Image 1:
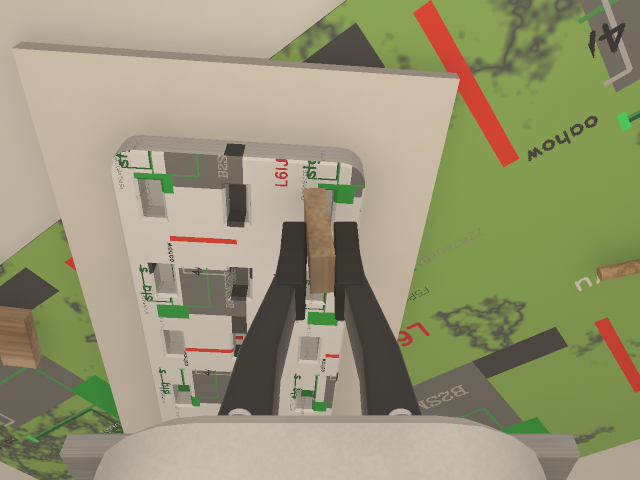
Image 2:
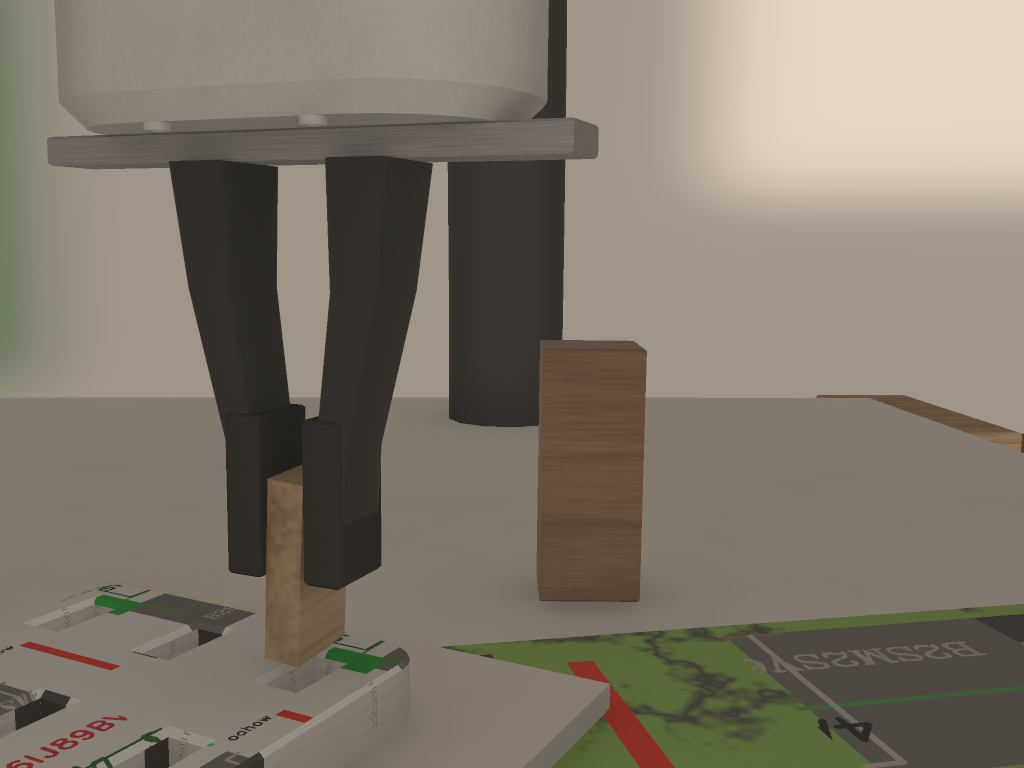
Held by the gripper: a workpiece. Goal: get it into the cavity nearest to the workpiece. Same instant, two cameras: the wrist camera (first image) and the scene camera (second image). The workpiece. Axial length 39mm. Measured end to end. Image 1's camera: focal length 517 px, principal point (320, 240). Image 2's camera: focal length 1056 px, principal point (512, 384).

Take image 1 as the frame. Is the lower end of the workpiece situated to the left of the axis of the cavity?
Yes
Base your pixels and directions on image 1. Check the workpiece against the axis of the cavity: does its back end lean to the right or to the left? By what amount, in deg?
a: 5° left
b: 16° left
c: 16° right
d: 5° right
d
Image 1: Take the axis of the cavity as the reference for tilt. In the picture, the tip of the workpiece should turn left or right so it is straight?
right
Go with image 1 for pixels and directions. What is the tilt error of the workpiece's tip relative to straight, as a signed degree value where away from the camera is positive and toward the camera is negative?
-3°
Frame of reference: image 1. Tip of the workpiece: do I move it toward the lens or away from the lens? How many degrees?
Away from the lens, 3°
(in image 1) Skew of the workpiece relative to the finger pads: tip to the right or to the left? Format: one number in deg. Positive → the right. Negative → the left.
-5
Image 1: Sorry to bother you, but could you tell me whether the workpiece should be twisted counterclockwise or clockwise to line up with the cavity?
Clockwise
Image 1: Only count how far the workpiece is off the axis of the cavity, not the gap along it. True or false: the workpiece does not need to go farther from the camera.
False
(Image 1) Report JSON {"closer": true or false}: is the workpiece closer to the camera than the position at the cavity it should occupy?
{"closer": true}
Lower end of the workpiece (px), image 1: (314, 206)
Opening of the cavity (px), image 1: (321, 210)
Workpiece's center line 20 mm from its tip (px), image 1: (318, 239)
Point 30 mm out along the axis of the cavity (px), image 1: (321, 258)
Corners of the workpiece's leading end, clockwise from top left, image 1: (303, 188), (324, 187), (324, 222), (304, 223)
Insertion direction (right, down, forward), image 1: [0.00, -0.61, 0.79]
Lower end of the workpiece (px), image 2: (305, 646)
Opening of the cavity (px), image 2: (306, 669)
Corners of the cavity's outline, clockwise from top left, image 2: (260, 680), (315, 650), (349, 658), (295, 689)
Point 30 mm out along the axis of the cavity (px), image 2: (303, 528)
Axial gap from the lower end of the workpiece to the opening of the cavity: 3 mm
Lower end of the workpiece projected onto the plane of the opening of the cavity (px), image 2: (305, 659)
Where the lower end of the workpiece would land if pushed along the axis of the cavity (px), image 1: (314, 202)
